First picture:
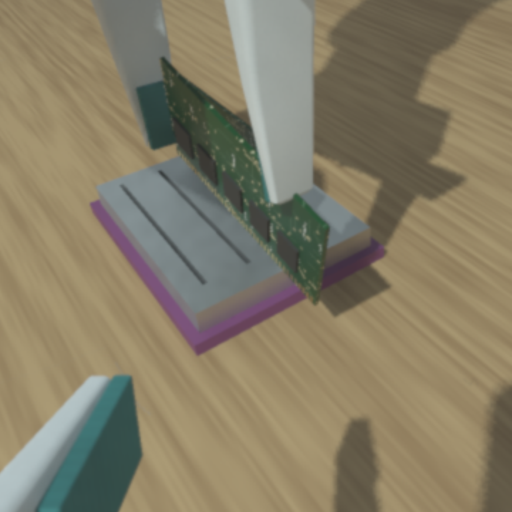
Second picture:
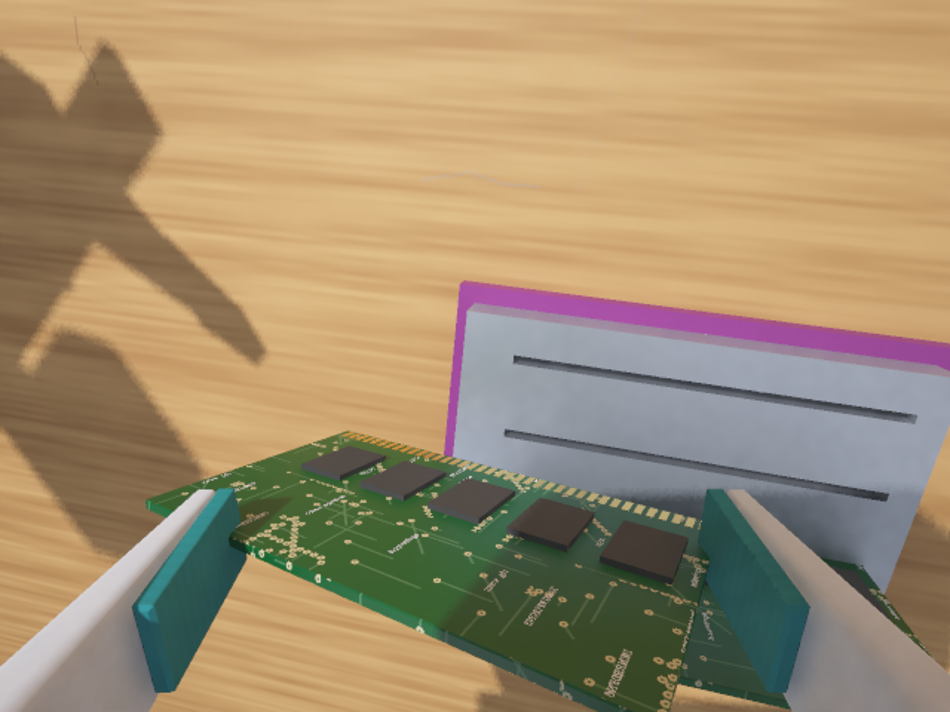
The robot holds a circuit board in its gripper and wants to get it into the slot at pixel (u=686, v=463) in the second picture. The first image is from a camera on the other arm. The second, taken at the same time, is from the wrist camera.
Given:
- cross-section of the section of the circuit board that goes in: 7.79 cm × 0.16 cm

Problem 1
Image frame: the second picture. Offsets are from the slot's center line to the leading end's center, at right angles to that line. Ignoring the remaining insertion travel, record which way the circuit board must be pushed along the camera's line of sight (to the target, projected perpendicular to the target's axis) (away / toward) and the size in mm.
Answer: Away, 8 mm

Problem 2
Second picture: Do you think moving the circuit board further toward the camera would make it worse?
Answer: Yes

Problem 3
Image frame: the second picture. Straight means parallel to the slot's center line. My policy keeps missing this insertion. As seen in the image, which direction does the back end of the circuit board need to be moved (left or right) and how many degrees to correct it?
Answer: Right, 18.1 degrees

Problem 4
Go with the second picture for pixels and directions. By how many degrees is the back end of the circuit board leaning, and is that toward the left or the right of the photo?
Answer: 18.1°, toward the left.

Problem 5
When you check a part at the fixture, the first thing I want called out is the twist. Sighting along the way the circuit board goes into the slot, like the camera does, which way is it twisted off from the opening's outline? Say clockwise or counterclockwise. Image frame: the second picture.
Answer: counterclockwise

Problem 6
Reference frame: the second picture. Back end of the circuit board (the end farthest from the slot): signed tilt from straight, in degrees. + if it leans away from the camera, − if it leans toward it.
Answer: -10.6°

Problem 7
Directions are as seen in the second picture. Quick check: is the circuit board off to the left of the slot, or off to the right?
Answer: It's off to the left.

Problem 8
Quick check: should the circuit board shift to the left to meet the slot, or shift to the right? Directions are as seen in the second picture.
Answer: It should shift to the right.
